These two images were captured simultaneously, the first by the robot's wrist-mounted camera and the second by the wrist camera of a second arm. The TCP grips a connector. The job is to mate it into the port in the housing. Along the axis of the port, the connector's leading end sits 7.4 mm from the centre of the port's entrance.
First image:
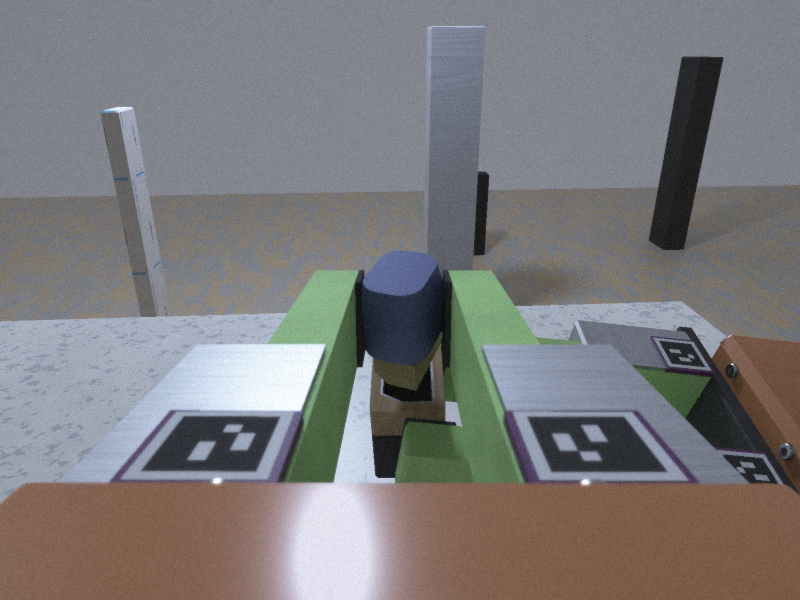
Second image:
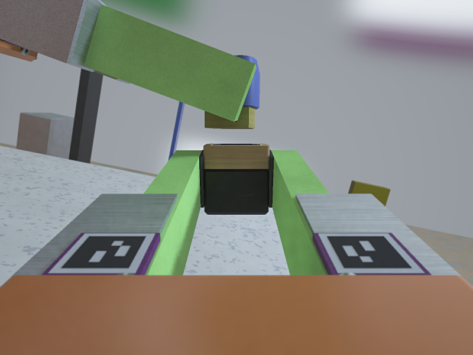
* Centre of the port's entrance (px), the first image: [407, 374]
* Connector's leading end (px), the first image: [406, 361]
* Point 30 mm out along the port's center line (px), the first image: [405, 293]
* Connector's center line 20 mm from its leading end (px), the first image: [403, 304]
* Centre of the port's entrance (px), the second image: [236, 144]
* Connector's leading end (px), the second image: [231, 128]
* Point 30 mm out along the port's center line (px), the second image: [236, 78]
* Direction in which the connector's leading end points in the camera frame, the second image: [-0.02, 0.99, 0.11]
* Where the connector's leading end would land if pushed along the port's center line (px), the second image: [231, 144]
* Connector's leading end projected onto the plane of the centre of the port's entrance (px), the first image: [407, 379]

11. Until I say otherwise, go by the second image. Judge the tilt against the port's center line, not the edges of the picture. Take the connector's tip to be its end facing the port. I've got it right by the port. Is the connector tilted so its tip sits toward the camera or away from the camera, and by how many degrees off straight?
Tip toward the camera, 2°

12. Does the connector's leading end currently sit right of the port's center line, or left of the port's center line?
Left

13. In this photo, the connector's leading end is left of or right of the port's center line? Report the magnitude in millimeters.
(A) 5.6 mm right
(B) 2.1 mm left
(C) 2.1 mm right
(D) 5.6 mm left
B

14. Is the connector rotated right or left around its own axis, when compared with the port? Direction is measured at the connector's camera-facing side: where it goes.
Left
